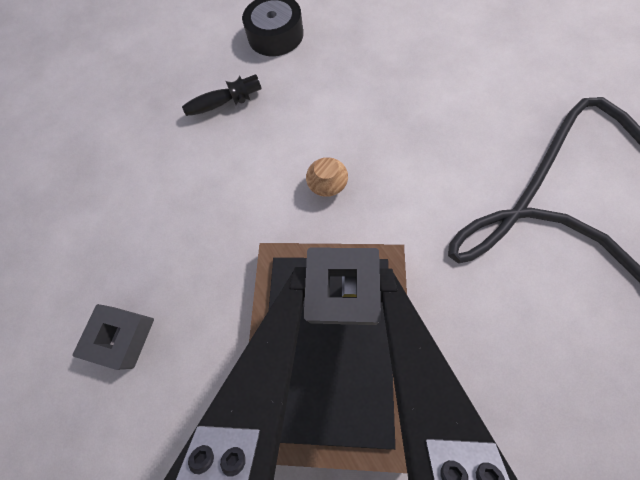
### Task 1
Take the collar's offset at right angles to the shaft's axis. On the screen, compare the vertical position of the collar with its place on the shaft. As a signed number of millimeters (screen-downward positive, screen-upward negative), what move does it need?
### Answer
-3 mm
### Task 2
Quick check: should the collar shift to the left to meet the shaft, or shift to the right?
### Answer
It should shift to the right.
